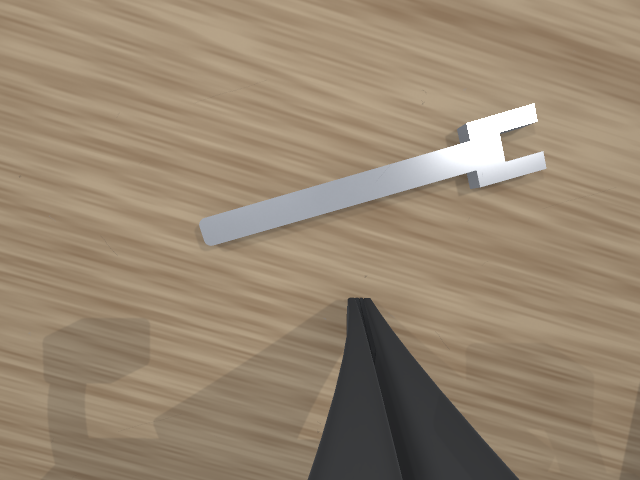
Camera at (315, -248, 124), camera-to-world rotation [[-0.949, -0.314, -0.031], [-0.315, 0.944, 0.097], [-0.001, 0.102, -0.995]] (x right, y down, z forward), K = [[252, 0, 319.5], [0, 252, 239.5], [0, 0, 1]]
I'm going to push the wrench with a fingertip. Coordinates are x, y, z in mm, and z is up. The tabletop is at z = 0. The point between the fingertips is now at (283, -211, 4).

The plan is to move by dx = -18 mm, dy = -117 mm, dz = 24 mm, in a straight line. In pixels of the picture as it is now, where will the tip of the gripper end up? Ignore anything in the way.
(525, 43)

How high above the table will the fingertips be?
29 mm

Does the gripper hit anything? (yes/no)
no
